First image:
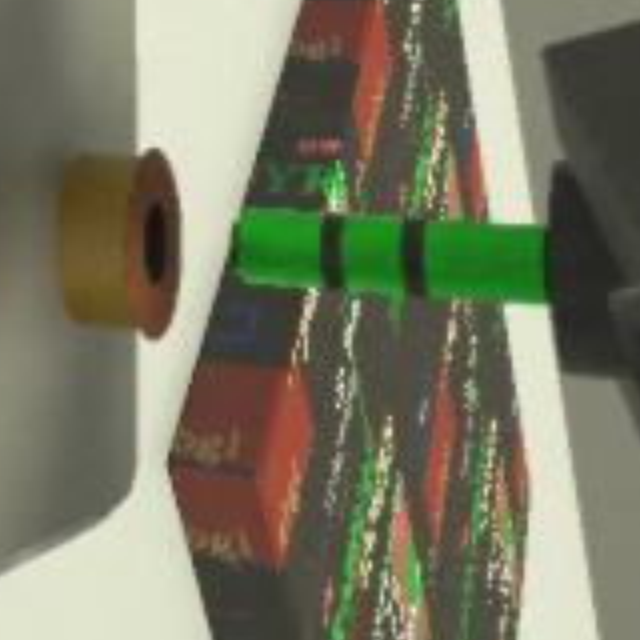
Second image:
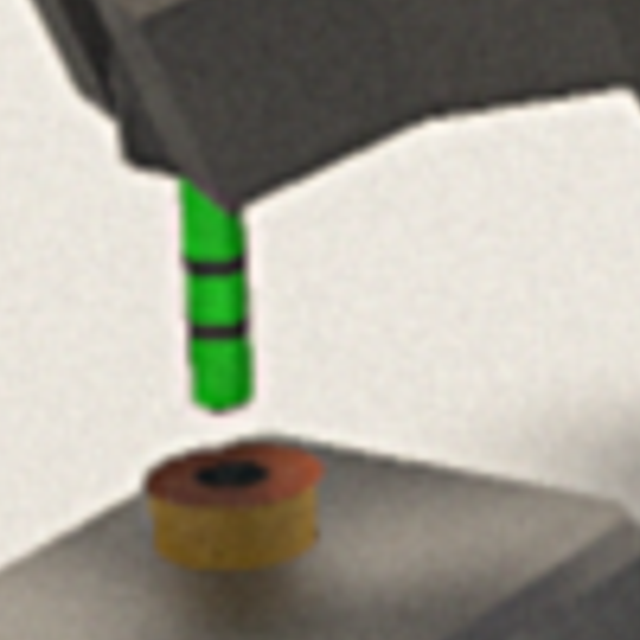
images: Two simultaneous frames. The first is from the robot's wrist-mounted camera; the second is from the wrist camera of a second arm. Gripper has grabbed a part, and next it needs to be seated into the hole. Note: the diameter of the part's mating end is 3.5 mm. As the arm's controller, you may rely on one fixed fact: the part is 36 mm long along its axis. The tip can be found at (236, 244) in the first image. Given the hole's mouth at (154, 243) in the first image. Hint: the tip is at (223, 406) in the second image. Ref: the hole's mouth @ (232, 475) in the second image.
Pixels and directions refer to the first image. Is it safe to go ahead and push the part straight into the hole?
Yes. It's lined up and straight, so push it straight in.
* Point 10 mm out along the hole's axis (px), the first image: (368, 258)
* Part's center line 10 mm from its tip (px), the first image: (461, 260)
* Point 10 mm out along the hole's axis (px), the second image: (222, 296)
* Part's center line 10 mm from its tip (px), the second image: (213, 224)
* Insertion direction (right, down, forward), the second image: [0.00, 0.95, 0.32]
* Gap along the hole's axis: 0.39 cm
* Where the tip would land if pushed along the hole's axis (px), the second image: (227, 476)
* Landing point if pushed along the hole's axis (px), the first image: (155, 239)
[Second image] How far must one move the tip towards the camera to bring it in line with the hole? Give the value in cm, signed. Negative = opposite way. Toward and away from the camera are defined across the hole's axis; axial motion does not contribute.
-0.01
